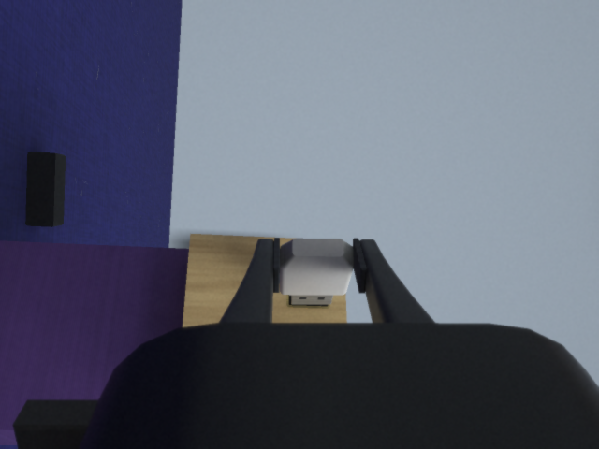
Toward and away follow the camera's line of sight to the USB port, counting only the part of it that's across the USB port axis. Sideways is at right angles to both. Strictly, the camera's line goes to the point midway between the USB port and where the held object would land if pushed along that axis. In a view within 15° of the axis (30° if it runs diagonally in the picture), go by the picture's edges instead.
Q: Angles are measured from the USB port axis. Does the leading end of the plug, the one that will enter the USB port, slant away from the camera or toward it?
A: away

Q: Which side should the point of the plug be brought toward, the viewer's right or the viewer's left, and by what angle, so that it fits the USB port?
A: The viewer's left, 4°

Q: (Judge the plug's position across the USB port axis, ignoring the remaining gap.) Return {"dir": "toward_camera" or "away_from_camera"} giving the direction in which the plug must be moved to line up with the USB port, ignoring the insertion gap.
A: {"dir": "away_from_camera"}

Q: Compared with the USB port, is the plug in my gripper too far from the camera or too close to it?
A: It's too close to the camera.

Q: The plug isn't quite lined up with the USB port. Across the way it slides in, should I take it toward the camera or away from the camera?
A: away

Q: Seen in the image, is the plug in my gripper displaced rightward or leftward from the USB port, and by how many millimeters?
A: Rightward, 1 mm
